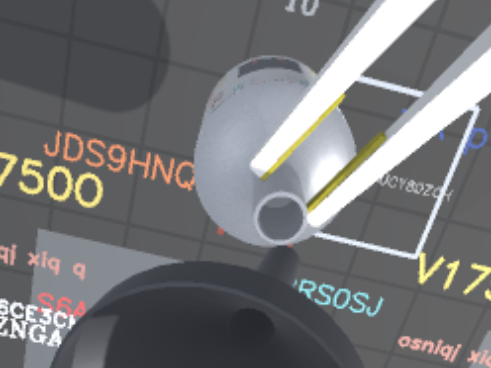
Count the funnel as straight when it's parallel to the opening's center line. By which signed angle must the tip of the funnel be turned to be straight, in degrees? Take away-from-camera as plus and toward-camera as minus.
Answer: -5°

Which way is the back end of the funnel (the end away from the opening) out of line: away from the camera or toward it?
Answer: Toward it

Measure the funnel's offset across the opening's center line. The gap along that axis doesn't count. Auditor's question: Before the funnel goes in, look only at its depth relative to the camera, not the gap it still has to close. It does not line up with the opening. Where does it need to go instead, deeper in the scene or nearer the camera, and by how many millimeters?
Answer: Nearer the camera, 4.0 mm

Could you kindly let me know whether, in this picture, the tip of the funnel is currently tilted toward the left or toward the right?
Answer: The tip is tilted toward the right.

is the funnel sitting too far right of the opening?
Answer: no

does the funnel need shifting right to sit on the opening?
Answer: yes

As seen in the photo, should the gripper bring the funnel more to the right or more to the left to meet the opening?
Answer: It should bring it more to the right.
